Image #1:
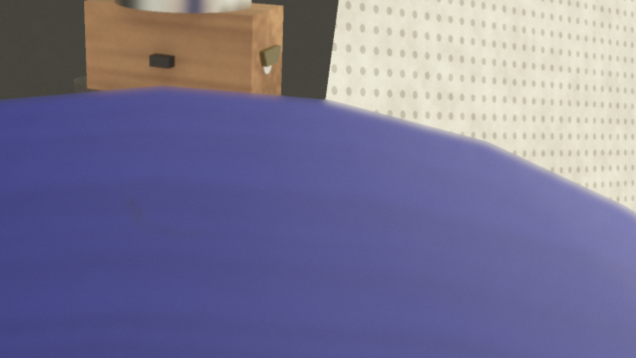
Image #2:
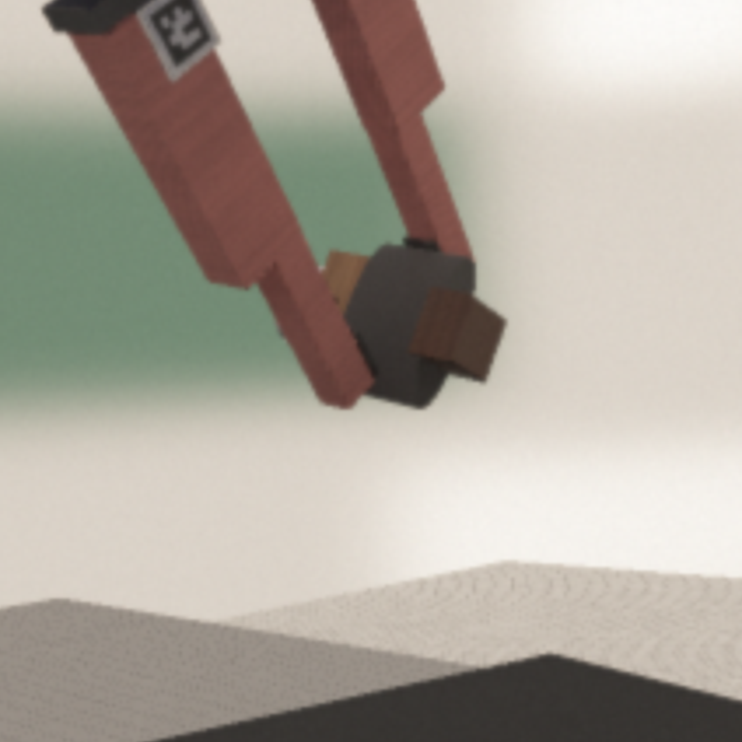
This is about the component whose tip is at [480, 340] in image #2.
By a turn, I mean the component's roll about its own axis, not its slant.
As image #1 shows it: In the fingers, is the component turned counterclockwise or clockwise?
clockwise
